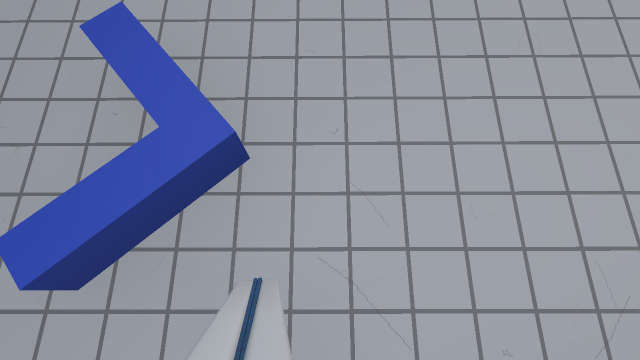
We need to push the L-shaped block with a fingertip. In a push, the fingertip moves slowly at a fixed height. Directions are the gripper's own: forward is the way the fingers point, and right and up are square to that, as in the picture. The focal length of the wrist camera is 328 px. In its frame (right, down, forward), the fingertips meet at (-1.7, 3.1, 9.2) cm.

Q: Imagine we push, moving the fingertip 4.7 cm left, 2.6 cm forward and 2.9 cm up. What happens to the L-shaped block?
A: It slides, and turns clockwise by about 20° (seen from above).
